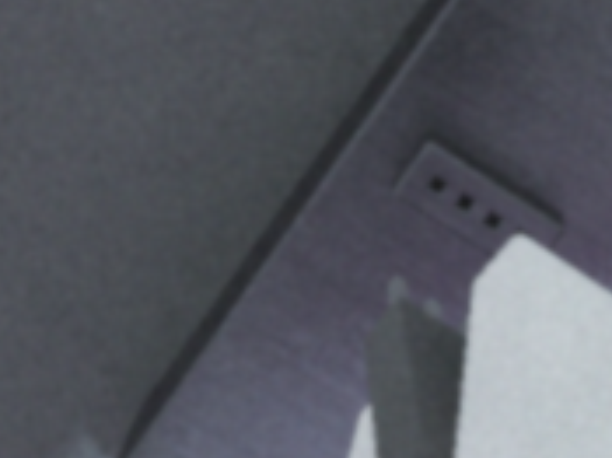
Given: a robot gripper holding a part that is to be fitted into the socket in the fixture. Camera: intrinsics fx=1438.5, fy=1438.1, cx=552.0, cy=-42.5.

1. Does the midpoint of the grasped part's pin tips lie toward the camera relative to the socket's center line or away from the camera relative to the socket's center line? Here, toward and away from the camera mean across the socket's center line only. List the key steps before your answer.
Tip at [448, 316], socket at [479, 213]
Gap along the axis ≈ 30.1 mm
Pushed straight in, it lands at [447, 192]
Its miss has a component of 21.9 px toward the camera
Scale that way ≈ 9.16 px/mm
Offset = 21.9 / 9.16 = 2.4 mm
=> toward

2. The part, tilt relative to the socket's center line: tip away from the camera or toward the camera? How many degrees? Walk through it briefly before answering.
If it were straight, the part would be seen about 24° from end-on
It's seen about 24° from end-on
Its rear end leans 24 - 24 = 0°
=> 0 degrees

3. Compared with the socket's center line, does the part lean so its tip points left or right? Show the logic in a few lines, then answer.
Tip at [448, 316]
10 mm back along its center line: [461, 370]
If it were straight, that would be at [448, 372]
The difference has a component of 12.9 px right
At about 13.14 px/mm, that's 12.9 / 13.14 = 1.0 mm
Its rear end leans asin(1.0 / 10) = 6° that way, so its tip points left
=> left
